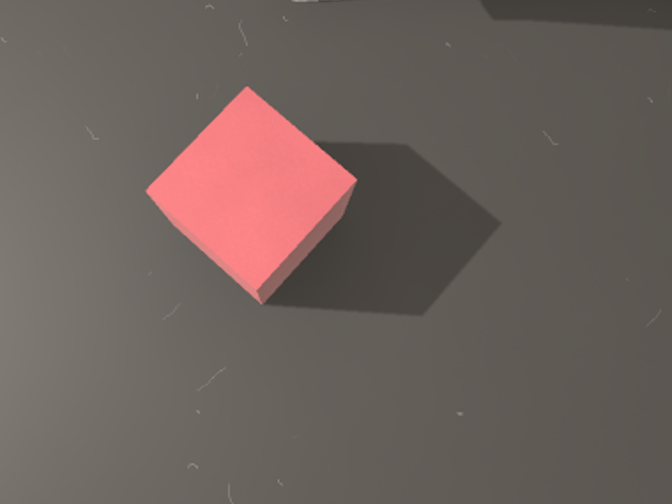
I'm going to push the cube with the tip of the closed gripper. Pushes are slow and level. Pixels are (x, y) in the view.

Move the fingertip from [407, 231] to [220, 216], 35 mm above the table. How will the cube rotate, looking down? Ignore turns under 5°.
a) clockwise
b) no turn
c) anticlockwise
a
